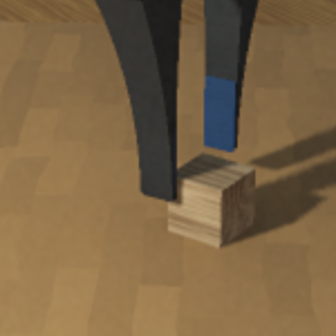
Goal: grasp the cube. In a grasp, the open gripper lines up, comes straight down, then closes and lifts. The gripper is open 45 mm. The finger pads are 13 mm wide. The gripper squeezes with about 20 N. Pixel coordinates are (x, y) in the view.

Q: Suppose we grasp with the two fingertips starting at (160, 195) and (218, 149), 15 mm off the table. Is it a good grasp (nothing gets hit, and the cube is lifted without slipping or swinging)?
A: No
